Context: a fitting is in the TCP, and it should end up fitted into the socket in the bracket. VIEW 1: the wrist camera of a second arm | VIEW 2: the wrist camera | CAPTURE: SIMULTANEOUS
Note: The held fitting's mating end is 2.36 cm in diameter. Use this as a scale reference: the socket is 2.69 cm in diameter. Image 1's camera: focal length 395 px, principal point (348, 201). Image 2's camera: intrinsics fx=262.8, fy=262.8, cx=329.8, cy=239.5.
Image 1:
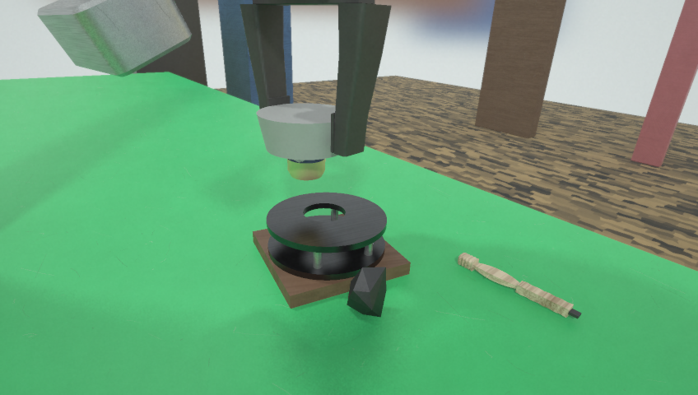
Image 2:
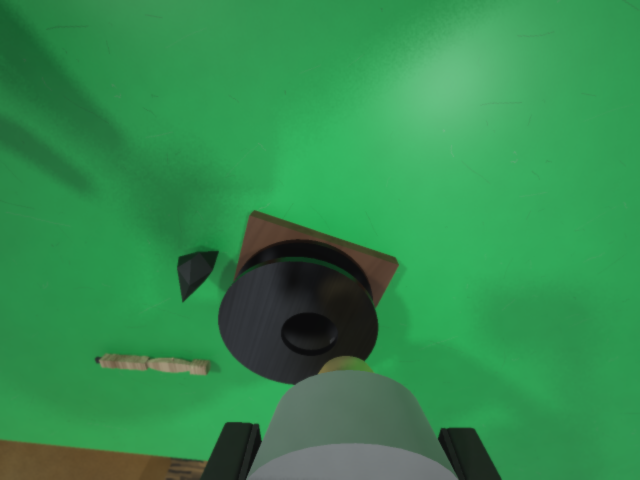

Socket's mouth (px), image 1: (324, 212)
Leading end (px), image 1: (306, 174)
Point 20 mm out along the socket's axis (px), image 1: (324, 182)
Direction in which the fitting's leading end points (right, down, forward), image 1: [-0.03, 0.91, 0.41]
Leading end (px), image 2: (346, 374)
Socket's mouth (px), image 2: (309, 335)
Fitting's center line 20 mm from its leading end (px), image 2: (348, 427)
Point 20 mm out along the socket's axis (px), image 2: (304, 372)
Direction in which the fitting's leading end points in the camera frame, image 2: [0.02, -0.41, 0.91]
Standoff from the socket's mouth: 21 mm
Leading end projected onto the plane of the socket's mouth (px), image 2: (344, 335)
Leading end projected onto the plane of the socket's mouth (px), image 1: (307, 204)

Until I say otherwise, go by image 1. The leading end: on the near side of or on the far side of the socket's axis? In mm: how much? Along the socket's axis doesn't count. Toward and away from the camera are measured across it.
12 mm to the far side

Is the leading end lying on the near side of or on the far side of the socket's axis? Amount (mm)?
12 mm to the far side

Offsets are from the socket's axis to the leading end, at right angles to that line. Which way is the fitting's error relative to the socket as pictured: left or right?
Left

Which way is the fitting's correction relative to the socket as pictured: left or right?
Right
